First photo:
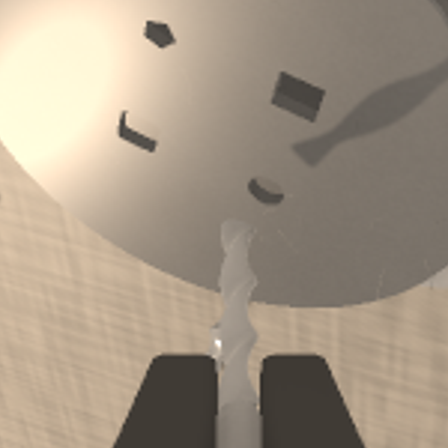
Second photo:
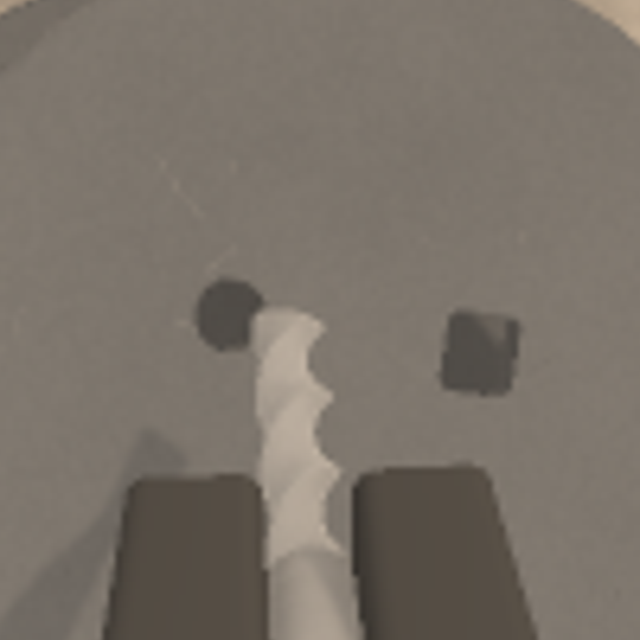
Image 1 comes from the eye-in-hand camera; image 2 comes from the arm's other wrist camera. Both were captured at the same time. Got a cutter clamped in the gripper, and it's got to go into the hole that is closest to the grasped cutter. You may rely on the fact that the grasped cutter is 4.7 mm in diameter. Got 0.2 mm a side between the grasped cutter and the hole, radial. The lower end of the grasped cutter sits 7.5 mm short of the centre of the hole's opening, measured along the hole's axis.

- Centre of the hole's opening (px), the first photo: x=265, y=191
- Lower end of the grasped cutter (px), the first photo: x=238, y=227
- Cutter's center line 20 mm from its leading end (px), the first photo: x=238, y=316
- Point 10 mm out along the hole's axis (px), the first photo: x=236, y=243
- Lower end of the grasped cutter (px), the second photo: x=287, y=324
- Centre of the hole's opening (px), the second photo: x=230, y=315
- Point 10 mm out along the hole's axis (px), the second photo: x=293, y=323
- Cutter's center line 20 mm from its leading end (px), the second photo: x=298, y=446
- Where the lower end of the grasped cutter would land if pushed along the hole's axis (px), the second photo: x=240, y=318
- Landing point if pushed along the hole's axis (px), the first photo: x=261, y=188

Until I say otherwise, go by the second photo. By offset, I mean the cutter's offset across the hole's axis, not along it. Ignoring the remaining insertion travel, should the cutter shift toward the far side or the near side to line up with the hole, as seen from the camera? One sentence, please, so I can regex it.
It should shift toward the near side.

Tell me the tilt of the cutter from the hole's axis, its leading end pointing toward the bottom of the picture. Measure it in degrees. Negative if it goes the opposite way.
-20.7

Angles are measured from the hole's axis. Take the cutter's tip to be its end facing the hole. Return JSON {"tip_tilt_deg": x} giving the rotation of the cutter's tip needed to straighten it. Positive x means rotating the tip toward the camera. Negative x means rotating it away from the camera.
{"tip_tilt_deg": 19.8}
